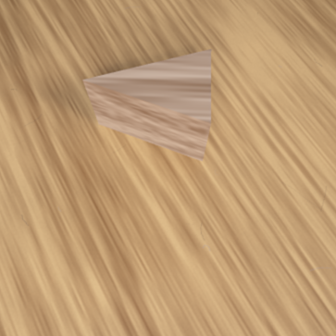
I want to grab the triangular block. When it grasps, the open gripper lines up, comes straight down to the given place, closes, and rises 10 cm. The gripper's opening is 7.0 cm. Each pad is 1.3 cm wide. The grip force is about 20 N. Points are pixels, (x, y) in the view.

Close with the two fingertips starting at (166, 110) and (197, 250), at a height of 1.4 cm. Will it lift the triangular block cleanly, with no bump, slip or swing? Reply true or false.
false
